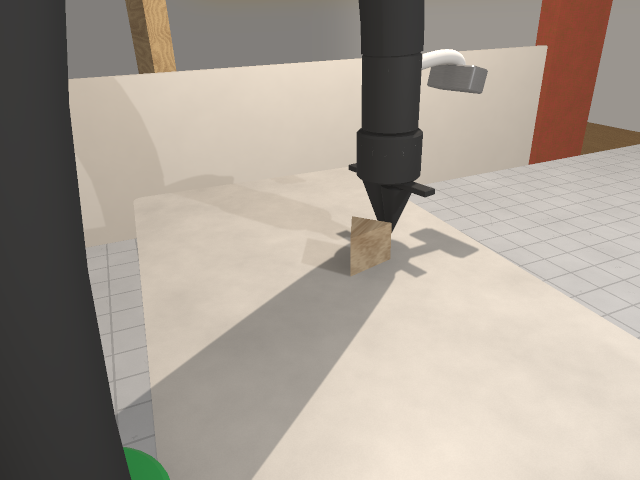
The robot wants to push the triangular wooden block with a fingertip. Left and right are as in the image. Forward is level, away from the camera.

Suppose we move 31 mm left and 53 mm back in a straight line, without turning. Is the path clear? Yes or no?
No
